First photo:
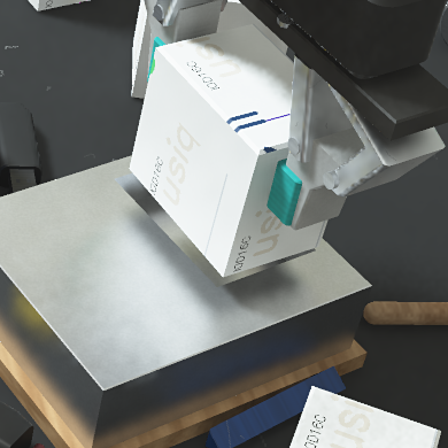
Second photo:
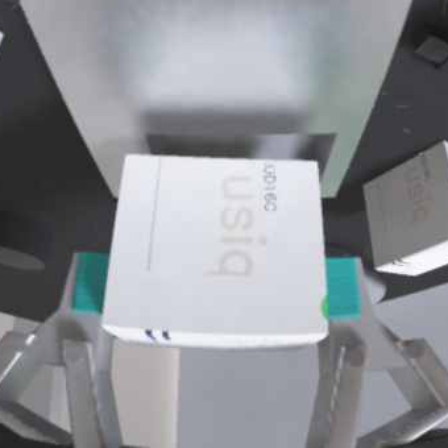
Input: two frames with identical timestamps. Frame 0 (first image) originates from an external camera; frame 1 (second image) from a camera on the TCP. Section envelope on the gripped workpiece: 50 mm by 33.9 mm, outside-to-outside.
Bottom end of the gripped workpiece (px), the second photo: (220, 184)
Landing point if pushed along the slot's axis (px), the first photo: (216, 228)
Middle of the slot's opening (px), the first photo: (213, 214)

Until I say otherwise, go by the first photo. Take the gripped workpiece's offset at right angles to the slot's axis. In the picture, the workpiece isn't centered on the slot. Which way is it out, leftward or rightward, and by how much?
Rightward, 2.1 mm

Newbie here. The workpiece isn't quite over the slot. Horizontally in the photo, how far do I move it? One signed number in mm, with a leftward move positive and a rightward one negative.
+2.1 mm
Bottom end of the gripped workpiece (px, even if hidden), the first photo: (221, 209)
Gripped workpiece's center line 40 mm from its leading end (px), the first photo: (251, 101)
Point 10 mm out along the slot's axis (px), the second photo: (241, 196)
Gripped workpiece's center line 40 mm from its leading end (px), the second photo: (215, 322)
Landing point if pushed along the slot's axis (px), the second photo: (221, 162)

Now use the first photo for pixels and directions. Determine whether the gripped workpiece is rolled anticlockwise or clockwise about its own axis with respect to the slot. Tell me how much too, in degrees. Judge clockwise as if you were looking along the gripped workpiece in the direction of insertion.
Clockwise, 2°
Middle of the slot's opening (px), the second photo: (240, 167)
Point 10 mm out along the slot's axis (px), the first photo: (219, 188)
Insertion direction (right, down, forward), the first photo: [-0.09, 0.73, 0.68]

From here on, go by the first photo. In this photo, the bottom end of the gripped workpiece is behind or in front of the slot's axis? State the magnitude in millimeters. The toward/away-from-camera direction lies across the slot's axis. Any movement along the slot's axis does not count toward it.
In front, 6.3 mm

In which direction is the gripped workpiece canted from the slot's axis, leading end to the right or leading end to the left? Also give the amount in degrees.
Left, 1°
